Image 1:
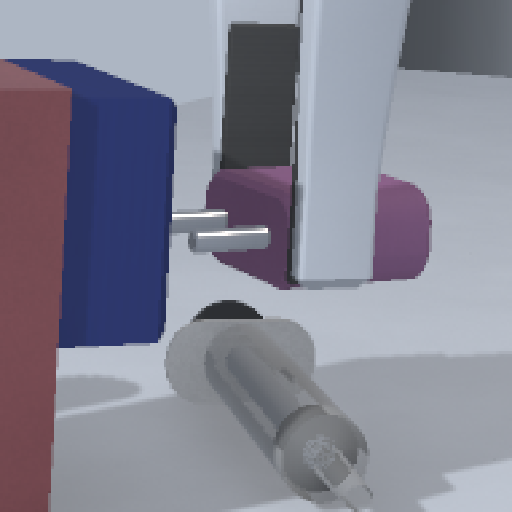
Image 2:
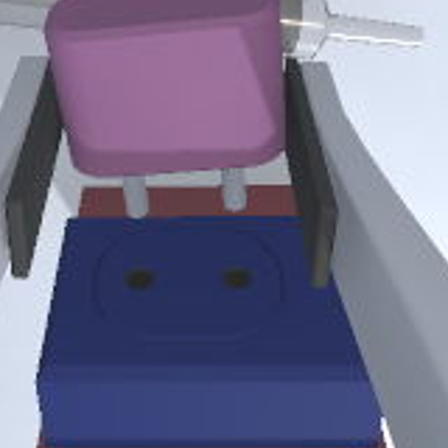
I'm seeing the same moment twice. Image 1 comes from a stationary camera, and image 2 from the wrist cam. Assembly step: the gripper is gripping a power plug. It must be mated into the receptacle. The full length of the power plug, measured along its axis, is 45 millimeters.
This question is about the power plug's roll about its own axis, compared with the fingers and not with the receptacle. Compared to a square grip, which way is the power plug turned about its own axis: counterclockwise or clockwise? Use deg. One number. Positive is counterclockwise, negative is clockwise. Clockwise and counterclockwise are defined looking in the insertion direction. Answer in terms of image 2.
0
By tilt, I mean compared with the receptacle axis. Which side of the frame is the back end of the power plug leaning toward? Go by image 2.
Left
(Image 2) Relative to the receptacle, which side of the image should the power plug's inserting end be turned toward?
Left
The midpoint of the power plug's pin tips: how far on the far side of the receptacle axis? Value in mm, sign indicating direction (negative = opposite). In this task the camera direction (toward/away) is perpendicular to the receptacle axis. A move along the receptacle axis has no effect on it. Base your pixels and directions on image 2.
7.3
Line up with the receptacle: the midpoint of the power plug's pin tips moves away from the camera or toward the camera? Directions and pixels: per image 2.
toward
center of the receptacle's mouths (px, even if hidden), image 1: [115, 195]
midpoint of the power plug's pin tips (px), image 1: [171, 232]
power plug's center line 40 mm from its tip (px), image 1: [360, 220]
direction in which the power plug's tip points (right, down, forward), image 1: [-0.85, -0.03, -0.52]
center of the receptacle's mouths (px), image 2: [188, 278]
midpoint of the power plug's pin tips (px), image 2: [186, 208]
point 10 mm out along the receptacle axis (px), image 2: [187, 238]
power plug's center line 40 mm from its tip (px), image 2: [163, 29]
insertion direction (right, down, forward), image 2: [0.03, 0.88, 0.47]
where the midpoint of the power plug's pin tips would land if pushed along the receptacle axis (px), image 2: [187, 251]
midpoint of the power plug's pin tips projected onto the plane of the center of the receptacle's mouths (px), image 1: [113, 234]
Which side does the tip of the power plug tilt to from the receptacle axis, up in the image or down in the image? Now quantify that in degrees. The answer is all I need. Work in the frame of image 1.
down, 2°
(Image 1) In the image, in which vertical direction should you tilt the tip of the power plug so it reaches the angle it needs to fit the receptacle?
Up
